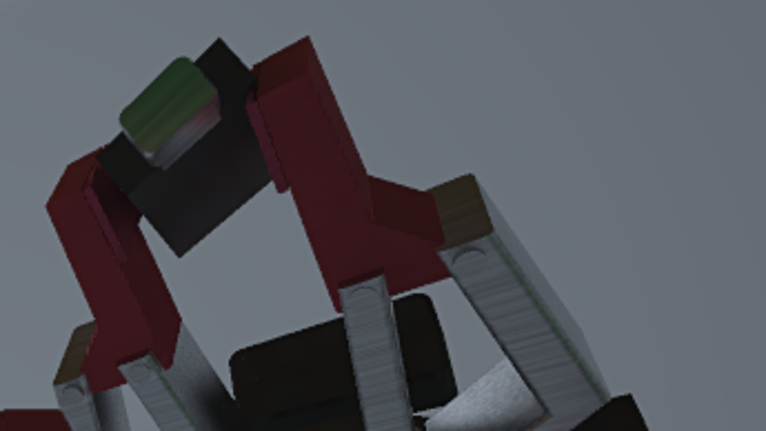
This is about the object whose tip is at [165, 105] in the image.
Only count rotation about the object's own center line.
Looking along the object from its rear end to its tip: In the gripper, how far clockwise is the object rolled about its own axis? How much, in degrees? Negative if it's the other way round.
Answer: 22

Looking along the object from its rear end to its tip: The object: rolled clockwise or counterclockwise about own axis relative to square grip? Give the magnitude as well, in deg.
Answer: Clockwise, 22°
